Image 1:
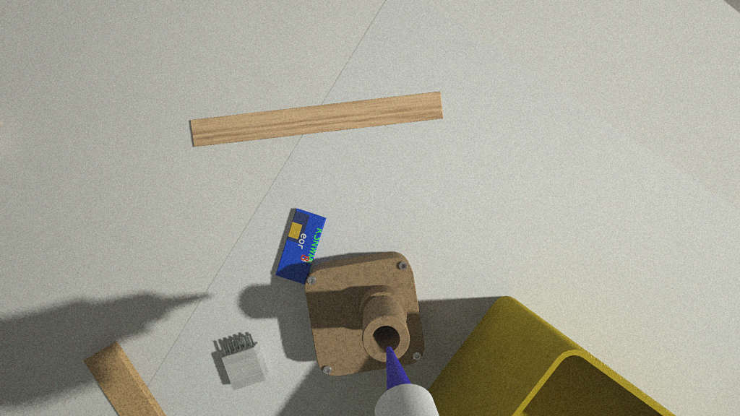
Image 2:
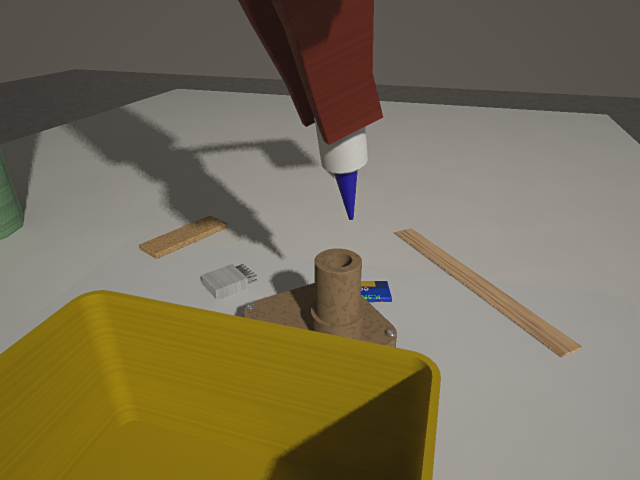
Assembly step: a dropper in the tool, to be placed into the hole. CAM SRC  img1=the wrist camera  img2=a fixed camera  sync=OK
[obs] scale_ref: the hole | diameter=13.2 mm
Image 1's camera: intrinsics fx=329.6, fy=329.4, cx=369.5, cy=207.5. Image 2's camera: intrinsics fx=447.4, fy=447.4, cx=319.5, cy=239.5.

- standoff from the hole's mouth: 20.7 mm
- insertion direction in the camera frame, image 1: [0.00, -0.06, 1.00]
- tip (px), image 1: (389, 348)
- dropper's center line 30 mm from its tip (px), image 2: (344, 159)
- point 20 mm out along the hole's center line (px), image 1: (388, 361)
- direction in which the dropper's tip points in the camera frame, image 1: [-0.11, -0.24, 0.96]
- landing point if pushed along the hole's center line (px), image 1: (386, 327)
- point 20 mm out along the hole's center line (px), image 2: (339, 221)
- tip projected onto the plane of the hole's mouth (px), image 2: (349, 258)
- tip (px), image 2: (351, 218)
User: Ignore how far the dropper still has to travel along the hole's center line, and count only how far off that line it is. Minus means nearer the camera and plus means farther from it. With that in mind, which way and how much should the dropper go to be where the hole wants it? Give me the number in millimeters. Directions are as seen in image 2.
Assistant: -2.0 mm
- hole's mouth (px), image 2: (338, 259)
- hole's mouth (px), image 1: (385, 339)
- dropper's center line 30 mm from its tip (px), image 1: (404, 410)
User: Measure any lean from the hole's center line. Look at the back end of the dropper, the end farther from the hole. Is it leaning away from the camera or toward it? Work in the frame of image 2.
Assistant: Toward it
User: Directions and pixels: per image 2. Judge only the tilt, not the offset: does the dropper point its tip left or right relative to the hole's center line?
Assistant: right
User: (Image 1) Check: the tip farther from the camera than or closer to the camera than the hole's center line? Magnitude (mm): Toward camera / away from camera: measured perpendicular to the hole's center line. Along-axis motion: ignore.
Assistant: closer, 5.7 mm
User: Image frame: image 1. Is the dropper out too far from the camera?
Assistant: No
